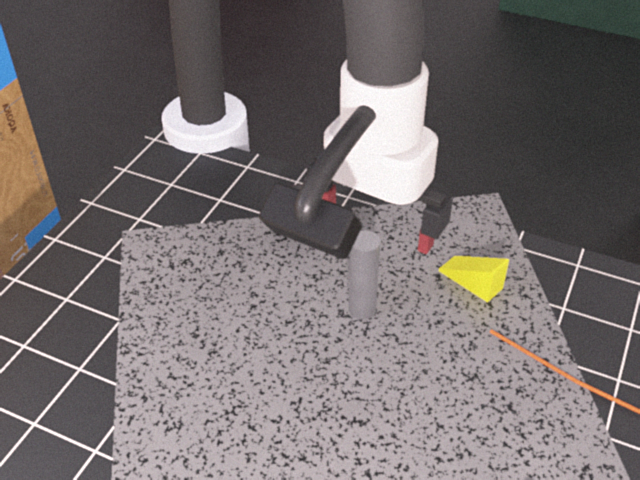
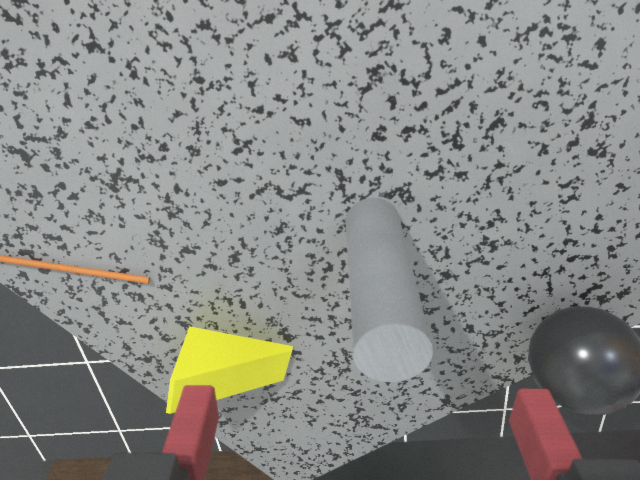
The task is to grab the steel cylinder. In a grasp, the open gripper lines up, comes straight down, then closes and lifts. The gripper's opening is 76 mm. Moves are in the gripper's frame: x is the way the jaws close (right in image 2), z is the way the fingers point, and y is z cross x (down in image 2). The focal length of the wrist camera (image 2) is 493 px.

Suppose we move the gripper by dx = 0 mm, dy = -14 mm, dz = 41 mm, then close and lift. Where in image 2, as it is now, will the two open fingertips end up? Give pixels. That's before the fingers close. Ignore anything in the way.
[236, 268] and [478, 270]

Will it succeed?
No.

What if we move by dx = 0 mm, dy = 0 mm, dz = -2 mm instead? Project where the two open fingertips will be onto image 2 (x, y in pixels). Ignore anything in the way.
[215, 409] and [515, 412]

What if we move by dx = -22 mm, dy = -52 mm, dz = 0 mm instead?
[81, 227] and [452, 230]

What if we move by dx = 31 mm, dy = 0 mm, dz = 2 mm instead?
[336, 397] and [630, 400]
